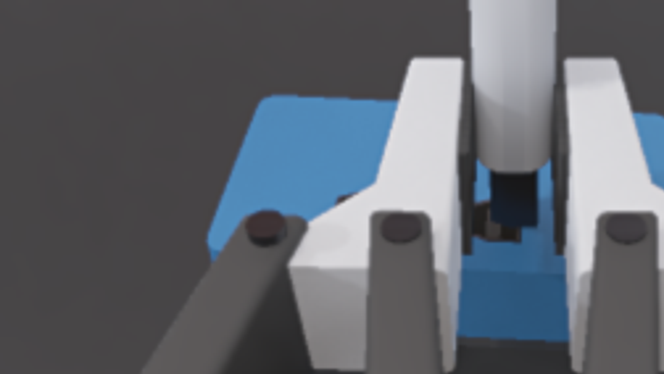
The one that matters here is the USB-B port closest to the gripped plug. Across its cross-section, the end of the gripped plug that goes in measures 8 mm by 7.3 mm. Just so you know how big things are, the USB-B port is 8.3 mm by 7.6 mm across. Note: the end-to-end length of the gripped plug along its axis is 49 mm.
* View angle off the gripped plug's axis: 47°
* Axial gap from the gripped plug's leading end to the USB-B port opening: 2.2 mm
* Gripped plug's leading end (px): [514, 210]
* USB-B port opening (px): [493, 220]
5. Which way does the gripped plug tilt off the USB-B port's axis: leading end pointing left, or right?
Right
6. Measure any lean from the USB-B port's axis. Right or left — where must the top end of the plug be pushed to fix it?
It must be pushed to the right.
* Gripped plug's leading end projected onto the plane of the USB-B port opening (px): [513, 220]
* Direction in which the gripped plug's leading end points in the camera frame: [0.03, 0.81, 0.59]
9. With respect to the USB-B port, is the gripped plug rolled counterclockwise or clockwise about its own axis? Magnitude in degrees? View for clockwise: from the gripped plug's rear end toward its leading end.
Counterclockwise, 1°
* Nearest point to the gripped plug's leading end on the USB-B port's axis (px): [494, 210]
